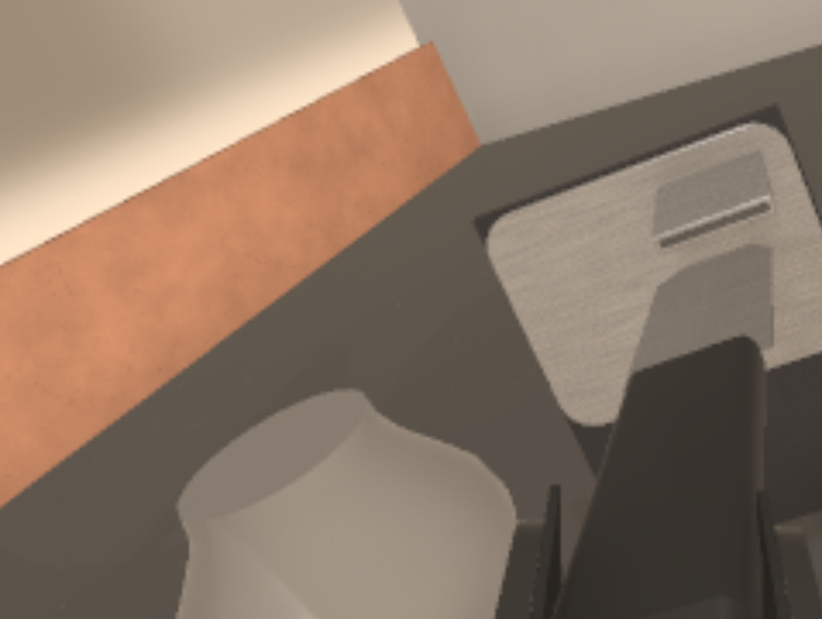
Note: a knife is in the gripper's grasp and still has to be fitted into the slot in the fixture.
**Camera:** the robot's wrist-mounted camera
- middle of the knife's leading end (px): (716, 257)
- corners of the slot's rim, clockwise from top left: (658, 240), (767, 201), (770, 210), (661, 249)
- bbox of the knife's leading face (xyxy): [684, 244, 748, 269]
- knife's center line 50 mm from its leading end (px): (700, 349)
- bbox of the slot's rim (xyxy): [658, 201, 770, 249]
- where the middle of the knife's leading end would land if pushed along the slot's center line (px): (714, 237)
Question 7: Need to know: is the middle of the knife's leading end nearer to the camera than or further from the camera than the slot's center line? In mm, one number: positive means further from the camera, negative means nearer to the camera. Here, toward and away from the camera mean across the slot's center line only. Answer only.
3
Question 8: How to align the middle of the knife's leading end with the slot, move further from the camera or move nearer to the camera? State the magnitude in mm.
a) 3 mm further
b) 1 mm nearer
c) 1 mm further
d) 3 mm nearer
d
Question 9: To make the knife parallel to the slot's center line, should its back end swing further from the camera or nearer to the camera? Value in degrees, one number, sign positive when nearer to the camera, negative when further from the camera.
-4
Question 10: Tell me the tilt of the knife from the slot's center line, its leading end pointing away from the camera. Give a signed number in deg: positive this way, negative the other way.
4
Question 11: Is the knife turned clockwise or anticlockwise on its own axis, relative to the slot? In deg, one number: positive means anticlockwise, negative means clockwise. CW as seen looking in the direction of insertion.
2
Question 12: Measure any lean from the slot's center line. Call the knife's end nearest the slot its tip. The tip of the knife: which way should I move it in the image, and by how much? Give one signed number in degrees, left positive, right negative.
5°
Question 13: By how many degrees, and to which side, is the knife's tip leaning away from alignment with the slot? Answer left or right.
5 degrees, right
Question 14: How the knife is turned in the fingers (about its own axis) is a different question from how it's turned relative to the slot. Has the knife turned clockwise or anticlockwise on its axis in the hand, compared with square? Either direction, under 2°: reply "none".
anticlockwise
